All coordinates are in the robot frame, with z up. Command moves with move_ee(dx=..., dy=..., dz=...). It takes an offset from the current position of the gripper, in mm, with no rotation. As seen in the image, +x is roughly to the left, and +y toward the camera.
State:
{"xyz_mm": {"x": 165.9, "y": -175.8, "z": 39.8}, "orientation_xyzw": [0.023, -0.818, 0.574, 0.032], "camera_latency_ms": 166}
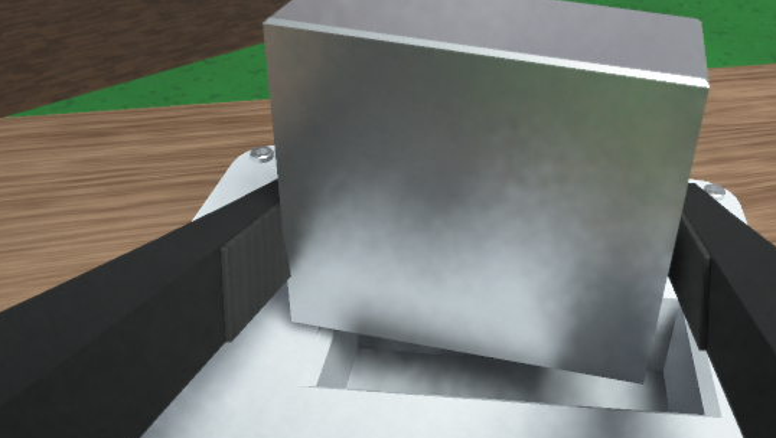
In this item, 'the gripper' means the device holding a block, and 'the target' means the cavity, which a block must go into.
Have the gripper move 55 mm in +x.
move_ee(dx=55.0, dy=0.0, dz=0.0)
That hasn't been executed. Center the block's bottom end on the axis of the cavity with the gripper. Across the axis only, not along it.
move_ee(dx=-6.9, dy=2.1, dz=0.0)
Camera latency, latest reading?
166 ms
